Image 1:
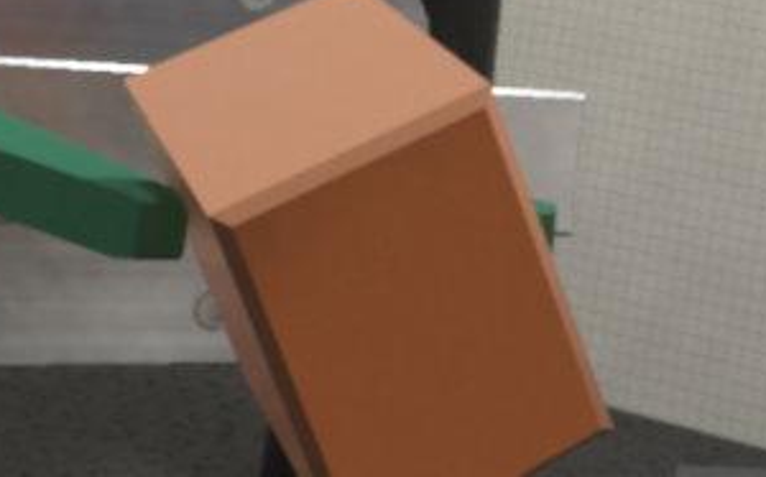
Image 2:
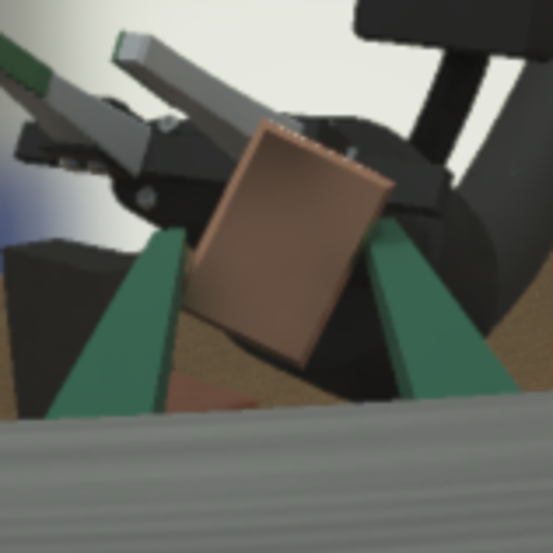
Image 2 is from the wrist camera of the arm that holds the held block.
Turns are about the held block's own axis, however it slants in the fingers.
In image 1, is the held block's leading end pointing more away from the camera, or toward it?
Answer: Toward

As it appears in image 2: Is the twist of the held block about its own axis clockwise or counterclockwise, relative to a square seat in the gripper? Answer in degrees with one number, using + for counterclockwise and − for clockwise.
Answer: -29

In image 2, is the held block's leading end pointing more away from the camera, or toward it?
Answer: Away
